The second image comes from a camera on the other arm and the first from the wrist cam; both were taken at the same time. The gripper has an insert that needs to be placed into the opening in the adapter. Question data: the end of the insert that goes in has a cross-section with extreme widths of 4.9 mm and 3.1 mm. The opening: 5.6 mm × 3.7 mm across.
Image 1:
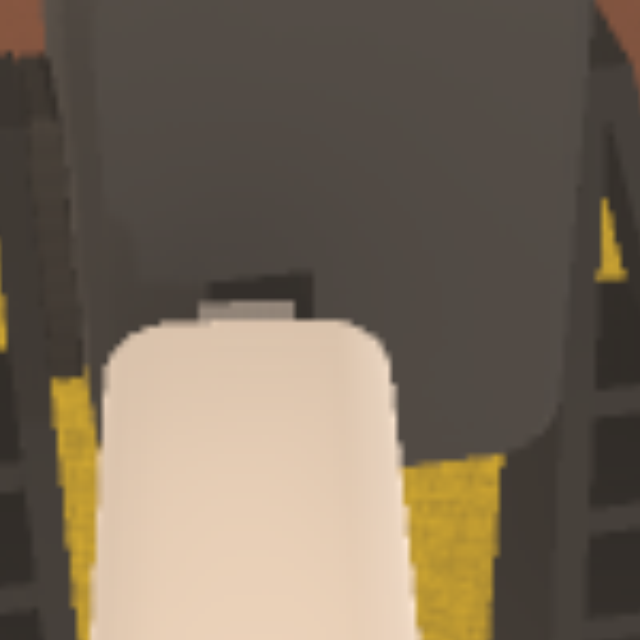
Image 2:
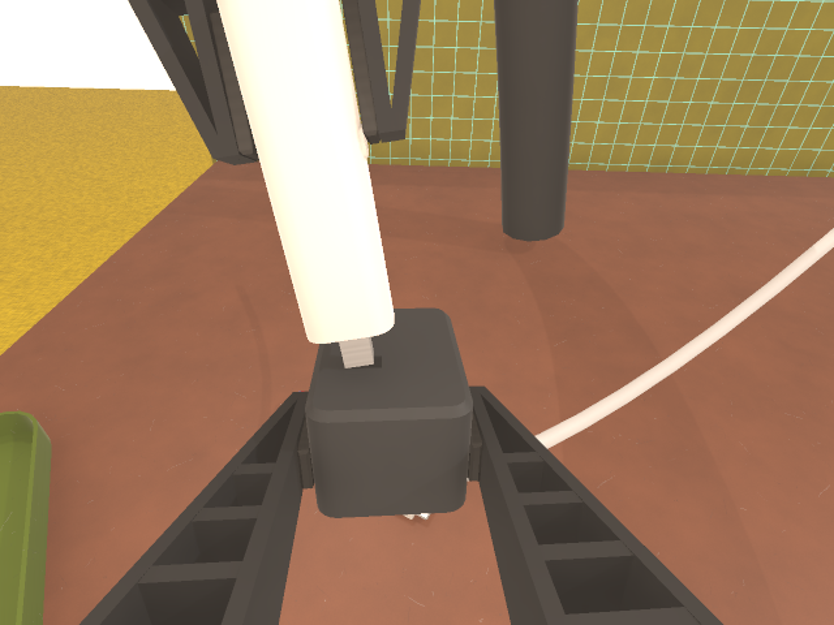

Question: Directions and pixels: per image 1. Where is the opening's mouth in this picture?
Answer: (262, 304)

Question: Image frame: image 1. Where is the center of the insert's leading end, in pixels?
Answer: (247, 324)

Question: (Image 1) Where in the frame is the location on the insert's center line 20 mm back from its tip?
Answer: (253, 585)

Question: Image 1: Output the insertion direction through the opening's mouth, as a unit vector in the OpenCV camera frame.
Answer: [-0.20, -0.64, 0.74]

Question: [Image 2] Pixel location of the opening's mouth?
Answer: (365, 362)

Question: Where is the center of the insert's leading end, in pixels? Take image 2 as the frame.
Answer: (360, 361)

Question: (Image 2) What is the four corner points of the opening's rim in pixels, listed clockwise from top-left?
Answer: (350, 356), (381, 355), (381, 367), (348, 368)

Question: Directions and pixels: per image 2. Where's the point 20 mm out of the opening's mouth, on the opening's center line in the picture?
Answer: (360, 252)

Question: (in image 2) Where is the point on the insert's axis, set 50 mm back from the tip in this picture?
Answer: (285, 24)

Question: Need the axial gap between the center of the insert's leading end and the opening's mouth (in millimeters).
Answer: 0.6 mm

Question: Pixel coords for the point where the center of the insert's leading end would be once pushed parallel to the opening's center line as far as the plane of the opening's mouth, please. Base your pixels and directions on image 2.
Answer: (360, 364)

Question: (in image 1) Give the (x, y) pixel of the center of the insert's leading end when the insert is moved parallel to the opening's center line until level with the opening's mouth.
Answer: (245, 317)

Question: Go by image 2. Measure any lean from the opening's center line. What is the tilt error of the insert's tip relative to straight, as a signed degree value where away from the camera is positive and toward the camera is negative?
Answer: -3°

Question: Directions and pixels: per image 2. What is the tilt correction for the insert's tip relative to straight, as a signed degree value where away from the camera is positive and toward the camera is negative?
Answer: +3°

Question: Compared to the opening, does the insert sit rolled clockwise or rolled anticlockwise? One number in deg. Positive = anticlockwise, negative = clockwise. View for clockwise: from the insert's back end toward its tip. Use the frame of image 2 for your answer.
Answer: 0

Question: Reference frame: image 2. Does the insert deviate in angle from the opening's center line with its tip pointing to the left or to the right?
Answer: right

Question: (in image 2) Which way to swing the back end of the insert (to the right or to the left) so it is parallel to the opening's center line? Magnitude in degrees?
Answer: right, 8 degrees

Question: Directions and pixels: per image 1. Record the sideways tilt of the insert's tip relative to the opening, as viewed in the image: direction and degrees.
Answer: Right, 8°

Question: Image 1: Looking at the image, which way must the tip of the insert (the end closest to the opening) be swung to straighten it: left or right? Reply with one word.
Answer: left
